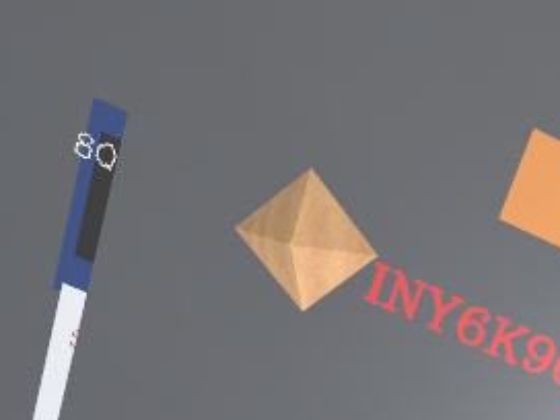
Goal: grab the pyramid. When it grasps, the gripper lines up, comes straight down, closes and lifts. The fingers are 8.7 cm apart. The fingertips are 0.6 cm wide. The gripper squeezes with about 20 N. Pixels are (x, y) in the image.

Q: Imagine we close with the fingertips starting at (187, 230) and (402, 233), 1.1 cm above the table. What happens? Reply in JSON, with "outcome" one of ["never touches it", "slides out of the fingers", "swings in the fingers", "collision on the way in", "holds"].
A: {"outcome": "slides out of the fingers"}
